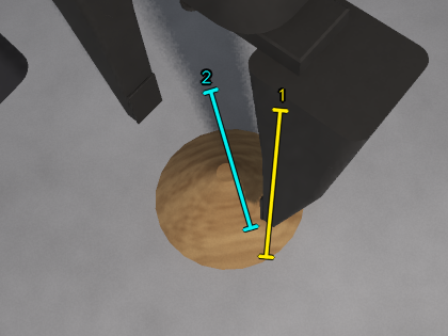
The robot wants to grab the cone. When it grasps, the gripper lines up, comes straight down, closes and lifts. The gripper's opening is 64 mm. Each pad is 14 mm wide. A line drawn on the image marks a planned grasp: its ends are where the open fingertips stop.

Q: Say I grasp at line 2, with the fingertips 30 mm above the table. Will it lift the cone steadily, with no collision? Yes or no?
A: No
